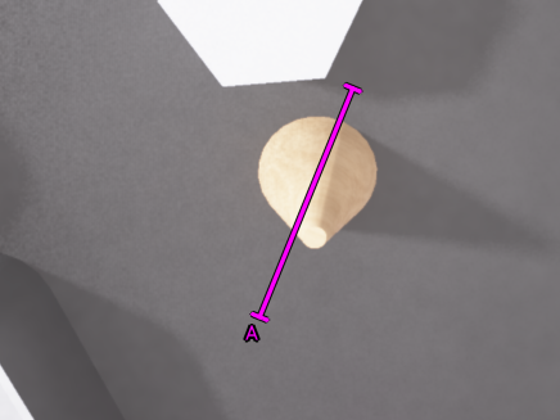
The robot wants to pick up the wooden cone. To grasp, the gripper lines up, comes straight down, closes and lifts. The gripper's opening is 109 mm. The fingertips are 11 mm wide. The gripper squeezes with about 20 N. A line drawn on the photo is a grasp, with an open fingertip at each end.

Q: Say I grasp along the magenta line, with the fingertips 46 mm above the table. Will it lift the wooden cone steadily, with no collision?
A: Yes.
